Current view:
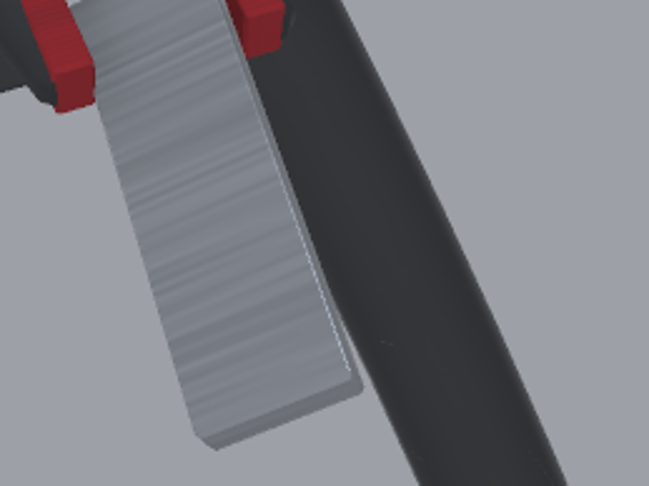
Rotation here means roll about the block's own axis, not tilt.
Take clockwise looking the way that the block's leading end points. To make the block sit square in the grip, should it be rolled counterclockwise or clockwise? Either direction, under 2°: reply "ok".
Counterclockwise
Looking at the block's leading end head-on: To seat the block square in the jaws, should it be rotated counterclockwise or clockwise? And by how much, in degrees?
Clockwise, 22.1°
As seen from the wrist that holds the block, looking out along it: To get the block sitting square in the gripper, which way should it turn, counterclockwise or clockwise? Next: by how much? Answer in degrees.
Counterclockwise, 22.1°
